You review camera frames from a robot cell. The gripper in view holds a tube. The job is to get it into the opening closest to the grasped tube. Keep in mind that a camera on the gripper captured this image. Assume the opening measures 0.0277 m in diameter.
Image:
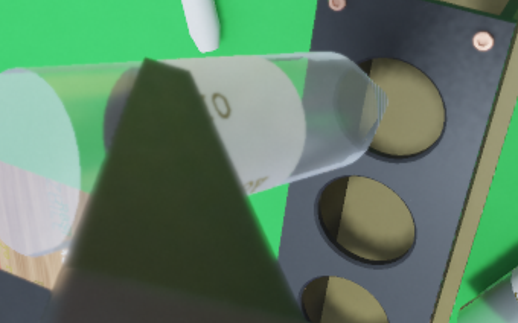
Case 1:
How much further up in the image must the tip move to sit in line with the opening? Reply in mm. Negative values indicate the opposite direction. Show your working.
Tip at [376, 101], opening at [387, 110]
Gap along the axis ≈ 2.9 mm
Pushed straight in, it lands at [380, 96]
Its miss has a component of 12.4 px up in the image
Scale that way ≈ 3.59 px/mm
Offset = 12.4 / 3.59 = 3.5 mm
Answer: -3.5

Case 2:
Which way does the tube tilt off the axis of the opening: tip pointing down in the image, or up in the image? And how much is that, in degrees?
Down, 15°

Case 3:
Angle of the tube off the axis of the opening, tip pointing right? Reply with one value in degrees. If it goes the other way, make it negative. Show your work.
Tip at [376, 101]
50 mm back along its center line: [251, 122]
If it were straight, that would be at [292, 200]
The difference has a component of 50.9 px left
At about 4.84 px/mm, that's 50.9 / 4.84 = 10.5 mm
Its tail end leans asin(10.5 / 50) = 12° that way, so its tip points right
Answer: +12
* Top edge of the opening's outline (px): [392, 60]
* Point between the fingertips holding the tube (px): [134, 144]
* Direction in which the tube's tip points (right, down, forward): [0.64, -0.05, 0.76]
